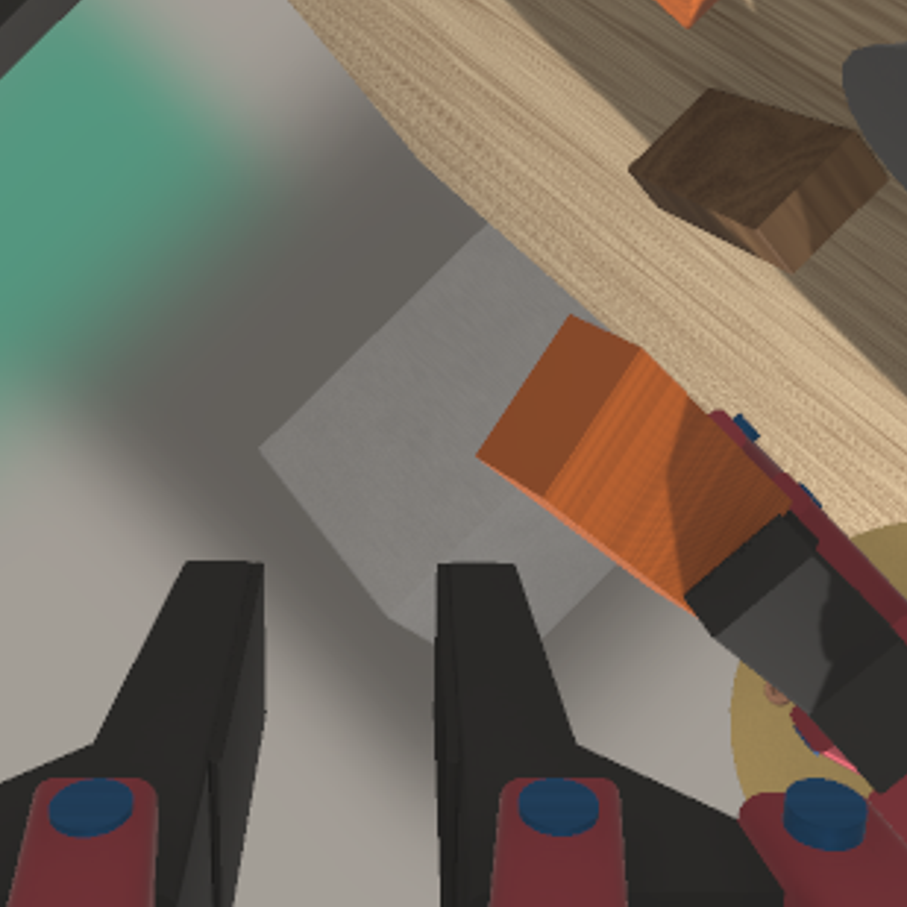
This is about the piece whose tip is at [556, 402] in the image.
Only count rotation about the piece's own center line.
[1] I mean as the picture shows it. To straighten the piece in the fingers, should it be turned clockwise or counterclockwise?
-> clockwise
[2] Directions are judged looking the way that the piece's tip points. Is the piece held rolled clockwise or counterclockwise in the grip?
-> clockwise
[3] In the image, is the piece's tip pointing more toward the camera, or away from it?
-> toward
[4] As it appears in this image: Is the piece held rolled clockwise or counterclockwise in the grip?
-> counterclockwise
